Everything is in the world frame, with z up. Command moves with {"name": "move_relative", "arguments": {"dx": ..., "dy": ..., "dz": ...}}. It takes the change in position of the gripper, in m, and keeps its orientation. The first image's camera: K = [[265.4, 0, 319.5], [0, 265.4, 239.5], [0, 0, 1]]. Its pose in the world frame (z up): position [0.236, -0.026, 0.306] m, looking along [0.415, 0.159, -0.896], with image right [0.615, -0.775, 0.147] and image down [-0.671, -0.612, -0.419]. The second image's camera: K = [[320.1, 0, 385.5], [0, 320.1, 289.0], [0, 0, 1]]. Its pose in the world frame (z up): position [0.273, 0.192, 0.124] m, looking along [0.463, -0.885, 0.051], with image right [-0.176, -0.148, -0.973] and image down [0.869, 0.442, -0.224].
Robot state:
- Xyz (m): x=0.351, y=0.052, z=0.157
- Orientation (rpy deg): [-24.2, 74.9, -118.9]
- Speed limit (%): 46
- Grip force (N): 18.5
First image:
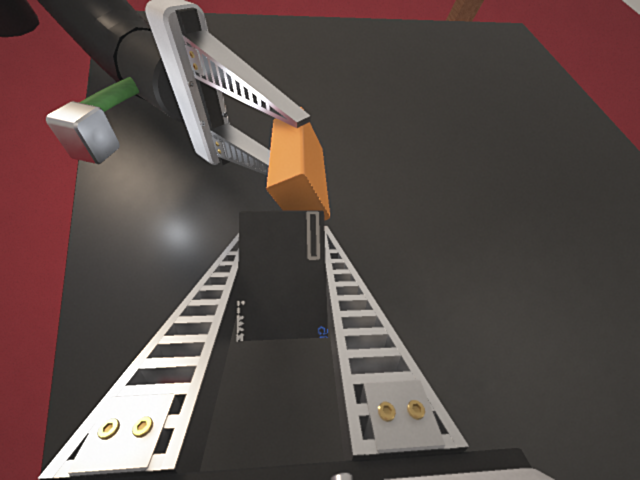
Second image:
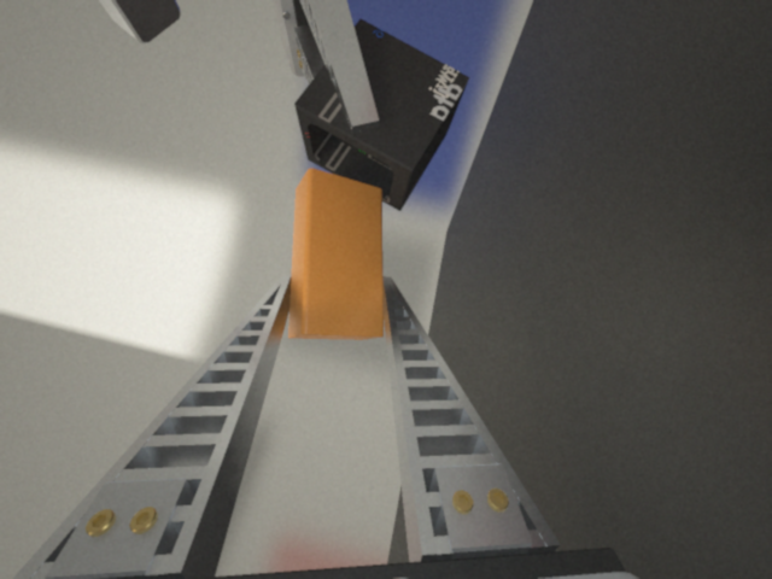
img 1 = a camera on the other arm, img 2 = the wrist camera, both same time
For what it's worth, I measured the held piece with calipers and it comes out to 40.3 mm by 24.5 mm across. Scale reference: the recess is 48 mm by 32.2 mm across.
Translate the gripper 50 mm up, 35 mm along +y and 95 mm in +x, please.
{"name": "move_relative", "arguments": {"dx": 0.095, "dy": 0.035, "dz": 0.050}}
